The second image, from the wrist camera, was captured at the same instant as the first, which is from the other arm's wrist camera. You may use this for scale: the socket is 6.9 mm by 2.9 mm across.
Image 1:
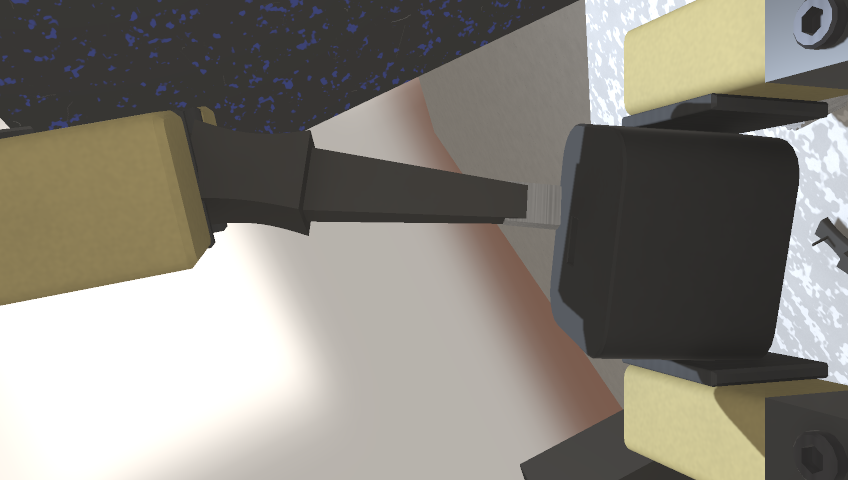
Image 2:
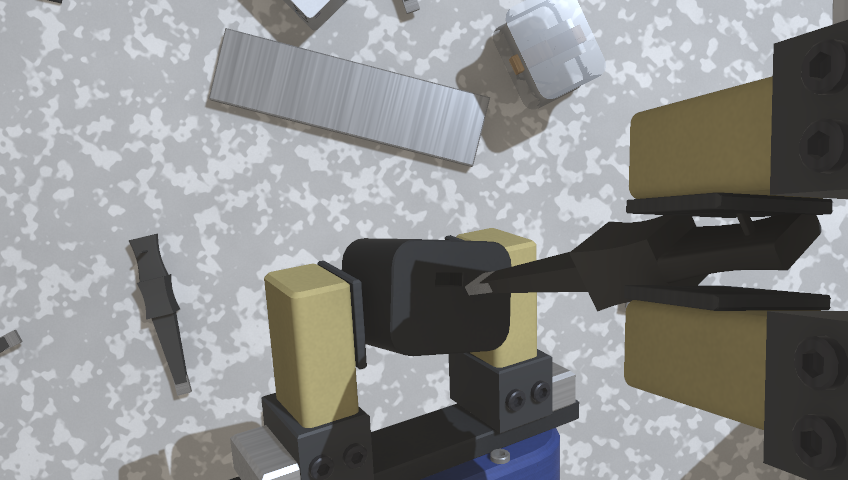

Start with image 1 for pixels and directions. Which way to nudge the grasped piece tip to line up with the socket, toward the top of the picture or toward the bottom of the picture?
down

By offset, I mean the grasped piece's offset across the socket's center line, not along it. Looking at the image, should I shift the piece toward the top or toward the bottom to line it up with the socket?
Shift it toward the bottom of the image.

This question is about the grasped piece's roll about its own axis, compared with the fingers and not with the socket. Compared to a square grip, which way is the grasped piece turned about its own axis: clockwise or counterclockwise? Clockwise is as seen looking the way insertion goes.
counterclockwise

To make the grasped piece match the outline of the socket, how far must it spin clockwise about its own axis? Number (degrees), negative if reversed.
29

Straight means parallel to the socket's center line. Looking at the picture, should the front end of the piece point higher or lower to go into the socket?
higher

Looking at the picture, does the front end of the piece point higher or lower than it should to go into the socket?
lower

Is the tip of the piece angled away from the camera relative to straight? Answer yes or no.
no

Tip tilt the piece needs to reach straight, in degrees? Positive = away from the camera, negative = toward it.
+8°

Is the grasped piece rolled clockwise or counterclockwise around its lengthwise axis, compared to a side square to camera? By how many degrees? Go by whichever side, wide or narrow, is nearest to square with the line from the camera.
22° counterclockwise

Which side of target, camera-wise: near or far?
Near.

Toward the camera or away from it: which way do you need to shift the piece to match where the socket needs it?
Away

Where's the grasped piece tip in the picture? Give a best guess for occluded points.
(559, 207)

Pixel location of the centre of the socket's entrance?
(572, 241)

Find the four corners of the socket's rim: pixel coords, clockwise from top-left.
(571, 216), (577, 219), (572, 266), (566, 262)

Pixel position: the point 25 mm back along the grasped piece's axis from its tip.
(387, 192)

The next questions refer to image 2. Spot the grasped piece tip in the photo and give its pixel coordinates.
(475, 284)

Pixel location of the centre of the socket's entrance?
(449, 279)

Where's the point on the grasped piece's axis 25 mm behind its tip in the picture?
(557, 272)

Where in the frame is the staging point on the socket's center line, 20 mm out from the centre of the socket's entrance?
(508, 285)

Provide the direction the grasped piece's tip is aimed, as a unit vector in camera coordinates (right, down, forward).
[-0.55, 0.14, 0.82]

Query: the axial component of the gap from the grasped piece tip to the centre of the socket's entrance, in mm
2.7

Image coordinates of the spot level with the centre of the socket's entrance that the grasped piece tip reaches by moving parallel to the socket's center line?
(468, 283)

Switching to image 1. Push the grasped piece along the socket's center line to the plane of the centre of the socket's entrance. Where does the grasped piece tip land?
(577, 208)
